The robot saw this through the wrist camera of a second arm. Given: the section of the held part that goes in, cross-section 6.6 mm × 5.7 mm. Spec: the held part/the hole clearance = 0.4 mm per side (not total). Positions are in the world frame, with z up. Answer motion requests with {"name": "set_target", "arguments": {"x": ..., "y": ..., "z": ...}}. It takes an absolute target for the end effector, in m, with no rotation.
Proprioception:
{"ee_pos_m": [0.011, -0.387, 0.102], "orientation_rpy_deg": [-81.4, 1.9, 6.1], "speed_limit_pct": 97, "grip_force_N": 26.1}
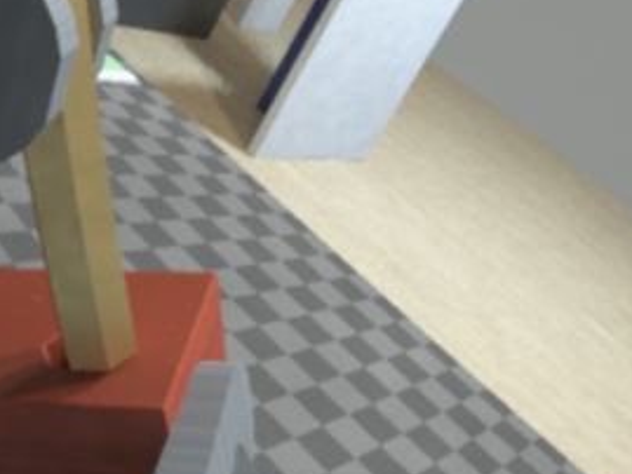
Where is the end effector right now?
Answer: [0.011, -0.387, 0.102]
